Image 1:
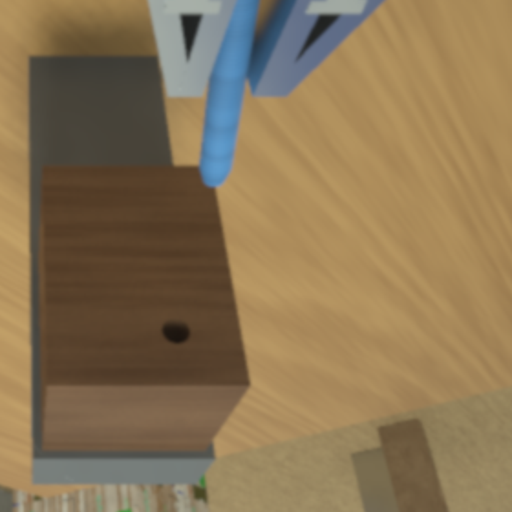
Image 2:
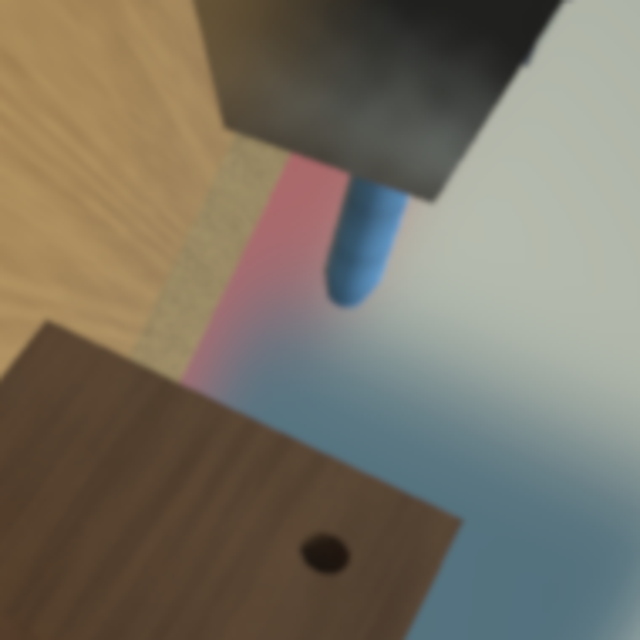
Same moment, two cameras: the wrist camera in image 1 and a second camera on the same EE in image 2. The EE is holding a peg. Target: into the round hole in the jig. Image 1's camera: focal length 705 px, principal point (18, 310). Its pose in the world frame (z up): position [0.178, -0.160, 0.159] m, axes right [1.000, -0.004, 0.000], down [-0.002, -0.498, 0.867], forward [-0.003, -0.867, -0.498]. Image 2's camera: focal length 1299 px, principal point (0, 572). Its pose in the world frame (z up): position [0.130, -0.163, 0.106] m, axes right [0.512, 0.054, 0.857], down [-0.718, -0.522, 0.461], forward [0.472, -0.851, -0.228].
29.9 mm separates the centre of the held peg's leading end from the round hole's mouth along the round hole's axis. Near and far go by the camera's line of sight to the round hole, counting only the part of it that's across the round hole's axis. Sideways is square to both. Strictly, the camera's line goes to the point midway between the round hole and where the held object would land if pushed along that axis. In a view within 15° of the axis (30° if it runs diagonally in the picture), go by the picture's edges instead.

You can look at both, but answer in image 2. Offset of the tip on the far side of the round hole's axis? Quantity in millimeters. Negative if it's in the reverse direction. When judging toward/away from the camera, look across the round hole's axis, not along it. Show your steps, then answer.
Image 2: tip at (346, 292), round hole at (325, 553)
Image 1: tip at (213, 178), round hole at (176, 331)
Let g be the gap along the axis, d the offset away from image 2's camera, and s the offset to the right in image 2
s ≈ -7.1 mm
In image 2 it looks 18.1 mm out along the axis: 0.59 g + 0.8 d + 0.04 s = 18.1
In image 1 it looks -2.9 mm across the axis (right is positive): 0.87 d + 0.5 s = -2.9
Solving: g = 30.1 mm, d = 0.7 mm
=> +0.7
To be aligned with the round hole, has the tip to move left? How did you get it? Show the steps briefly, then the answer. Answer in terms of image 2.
Tip at (346, 292), round hole at (325, 553)
Gap along the axis ≈ 29.9 mm
Pushed straight in, it lands at (256, 517)
Its miss has a component of 77.1 px left
Scale that way ≈ 10.93 px/mm
Offset = 77.1 / 10.93 = 7.1 mm
=> No
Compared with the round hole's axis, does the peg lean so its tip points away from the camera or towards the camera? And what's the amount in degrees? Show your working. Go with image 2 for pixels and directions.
Tip at (346, 292)
10 mm back along its center line: (375, 199)
If it were straight, that would be at (387, 188)
The difference has a component of 13.5 px towards the camera
At about 10.06 px/mm, that's 13.5 / 10.06 = 1.3 mm
Its rear end leans asin(1.3 / 10) = 7° that way, so its tip points away from the camera
=> Away, 7°
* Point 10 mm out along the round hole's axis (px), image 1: (188, 300)
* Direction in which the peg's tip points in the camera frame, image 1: [0.14, 0.52, 0.84]
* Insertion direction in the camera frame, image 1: [0.00, 0.50, 0.87]
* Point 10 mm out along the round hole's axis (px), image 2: (356, 491)
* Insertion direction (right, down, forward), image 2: [-0.05, 0.52, 0.85]
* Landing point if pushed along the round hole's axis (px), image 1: (172, 294)
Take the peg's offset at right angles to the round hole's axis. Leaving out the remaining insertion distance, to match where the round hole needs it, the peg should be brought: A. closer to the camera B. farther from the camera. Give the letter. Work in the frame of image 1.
A
